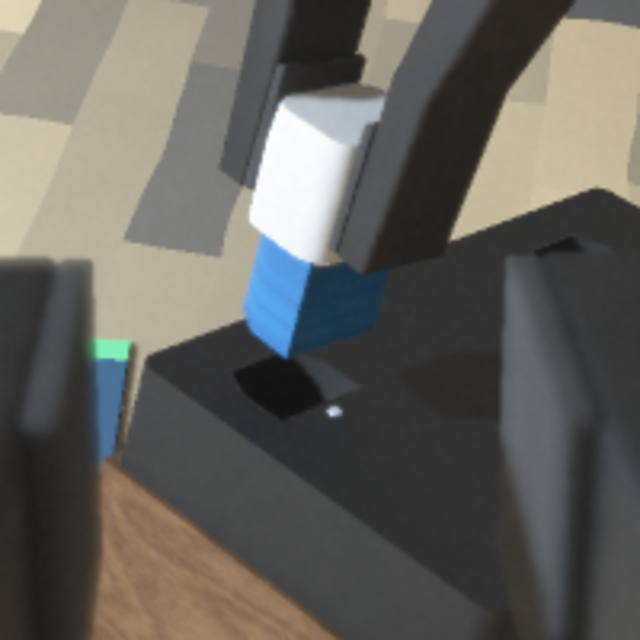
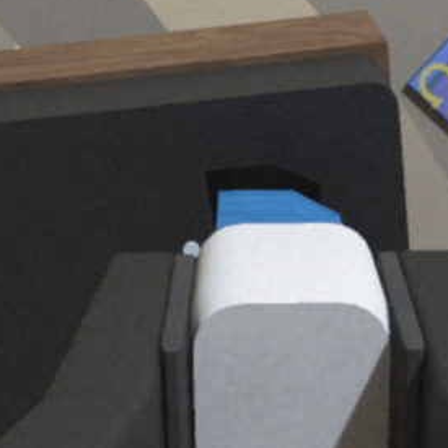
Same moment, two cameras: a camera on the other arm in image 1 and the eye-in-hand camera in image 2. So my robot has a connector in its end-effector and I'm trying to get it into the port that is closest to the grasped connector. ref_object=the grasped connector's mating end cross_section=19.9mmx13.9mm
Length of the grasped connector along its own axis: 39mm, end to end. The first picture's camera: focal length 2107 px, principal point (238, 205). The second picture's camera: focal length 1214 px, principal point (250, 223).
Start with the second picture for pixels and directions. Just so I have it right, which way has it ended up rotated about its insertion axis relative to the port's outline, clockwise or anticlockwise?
Clockwise
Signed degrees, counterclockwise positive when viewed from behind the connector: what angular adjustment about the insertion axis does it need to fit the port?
+6
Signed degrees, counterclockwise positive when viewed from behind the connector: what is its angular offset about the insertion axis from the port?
-6
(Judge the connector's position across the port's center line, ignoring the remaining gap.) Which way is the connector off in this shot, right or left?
It's off to the right.
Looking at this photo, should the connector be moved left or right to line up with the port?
It should be moved left.
